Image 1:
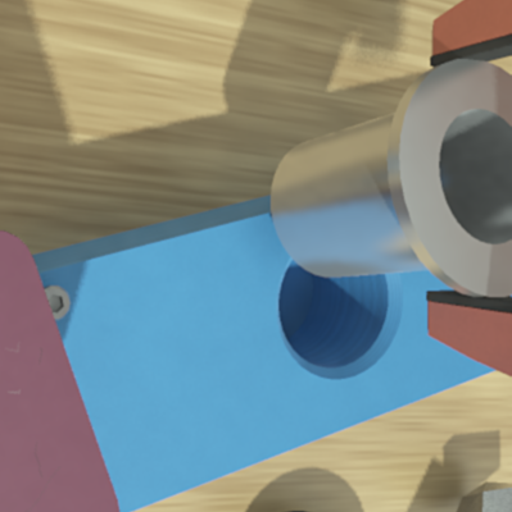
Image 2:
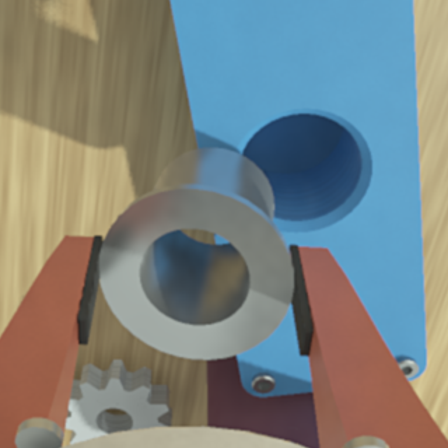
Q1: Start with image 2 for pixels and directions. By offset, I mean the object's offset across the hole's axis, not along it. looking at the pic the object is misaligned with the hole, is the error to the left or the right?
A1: to the left
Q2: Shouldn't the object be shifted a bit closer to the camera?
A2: Yes
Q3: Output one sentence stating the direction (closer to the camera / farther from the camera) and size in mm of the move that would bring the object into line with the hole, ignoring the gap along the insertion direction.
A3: Move it 2.7 mm closer to the camera.
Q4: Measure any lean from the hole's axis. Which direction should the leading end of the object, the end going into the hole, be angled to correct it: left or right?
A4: left
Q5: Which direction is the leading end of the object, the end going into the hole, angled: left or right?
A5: right
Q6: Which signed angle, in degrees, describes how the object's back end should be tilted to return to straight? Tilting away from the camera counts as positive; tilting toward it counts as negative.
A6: +6°
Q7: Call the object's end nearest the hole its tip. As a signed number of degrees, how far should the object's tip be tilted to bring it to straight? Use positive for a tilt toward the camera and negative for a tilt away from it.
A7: +6°
